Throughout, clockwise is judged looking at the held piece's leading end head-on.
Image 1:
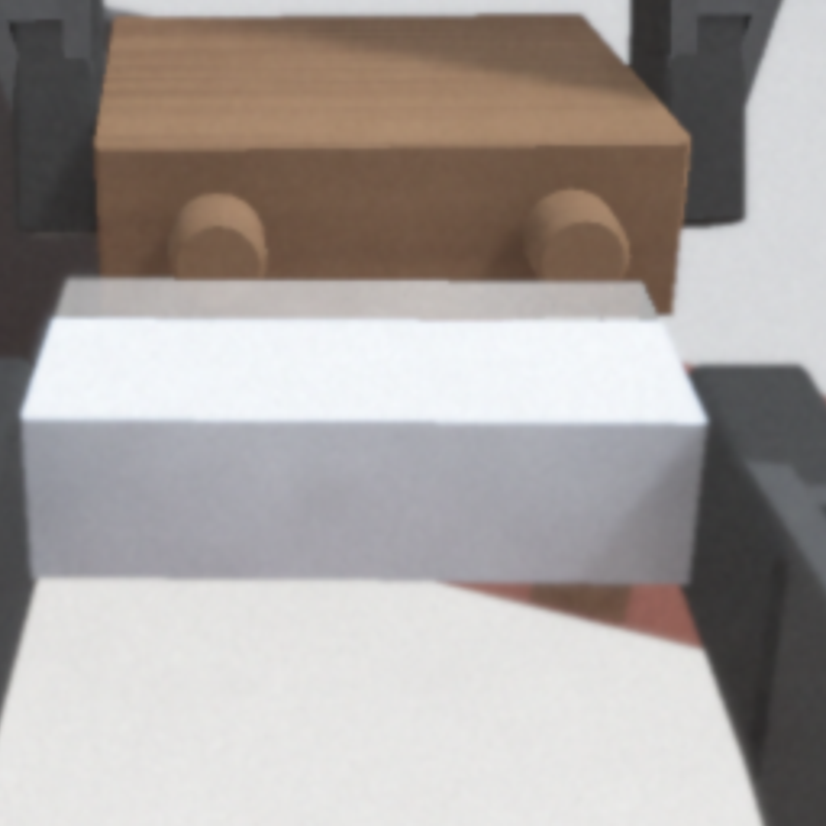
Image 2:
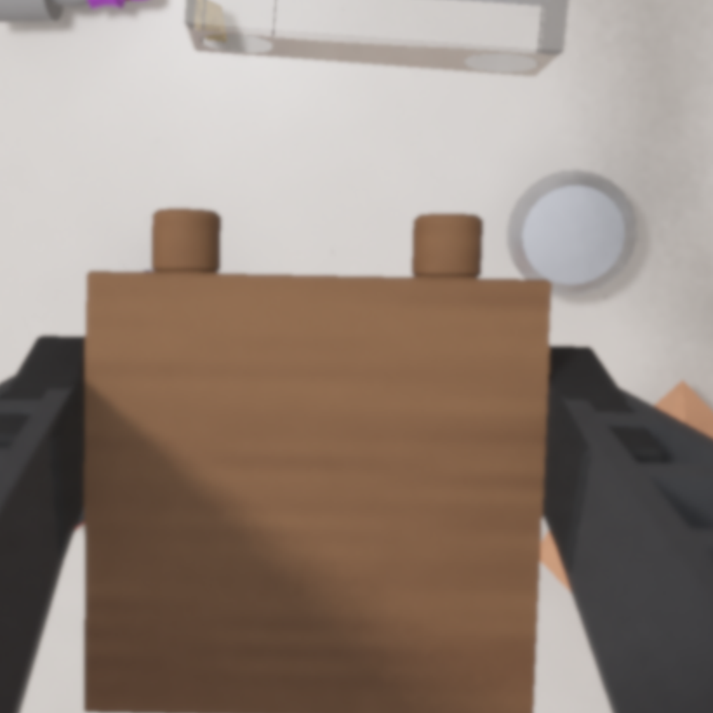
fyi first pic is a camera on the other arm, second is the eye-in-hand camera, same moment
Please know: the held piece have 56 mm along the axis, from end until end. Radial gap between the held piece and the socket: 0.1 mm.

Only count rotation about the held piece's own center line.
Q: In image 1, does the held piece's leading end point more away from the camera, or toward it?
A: toward
